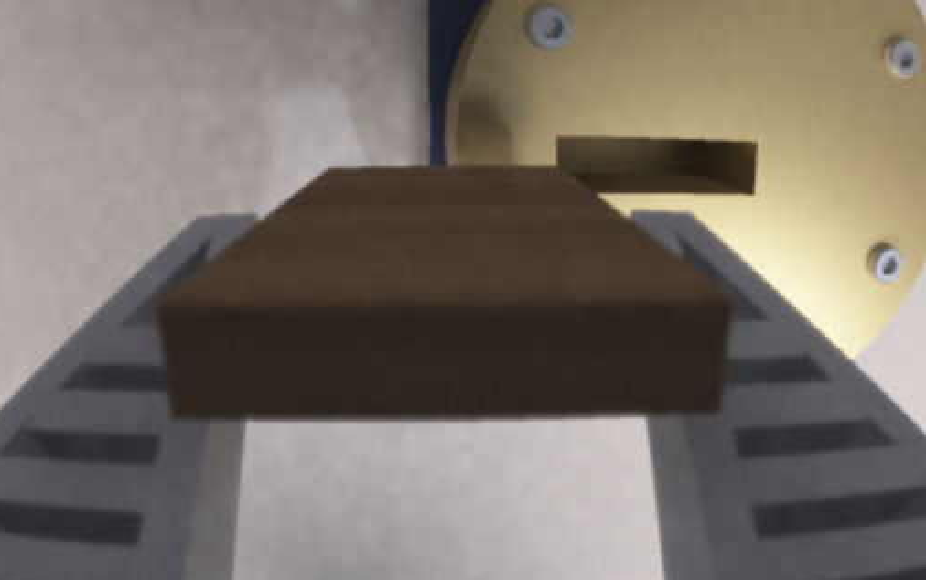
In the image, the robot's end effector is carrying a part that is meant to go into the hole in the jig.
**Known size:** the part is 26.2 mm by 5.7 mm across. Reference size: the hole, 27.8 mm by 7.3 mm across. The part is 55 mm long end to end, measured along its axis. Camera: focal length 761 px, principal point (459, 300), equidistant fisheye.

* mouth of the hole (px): (660, 166)
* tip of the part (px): (443, 190)
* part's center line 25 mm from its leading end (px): (443, 232)
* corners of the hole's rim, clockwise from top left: (556, 136), (757, 141), (754, 195), (555, 193)
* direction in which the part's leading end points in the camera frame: [-0.02, -0.28, 0.96]
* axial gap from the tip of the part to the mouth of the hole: 7.4 mm
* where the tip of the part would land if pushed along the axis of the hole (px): (440, 181)
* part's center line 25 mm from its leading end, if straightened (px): (459, 232)
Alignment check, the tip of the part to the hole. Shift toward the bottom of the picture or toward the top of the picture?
up
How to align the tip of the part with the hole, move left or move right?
right
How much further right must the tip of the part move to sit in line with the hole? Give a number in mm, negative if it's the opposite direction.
28.4
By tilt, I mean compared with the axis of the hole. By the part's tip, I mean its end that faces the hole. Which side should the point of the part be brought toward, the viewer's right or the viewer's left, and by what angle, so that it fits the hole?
The viewer's left, 3°
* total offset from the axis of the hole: 28.4 mm
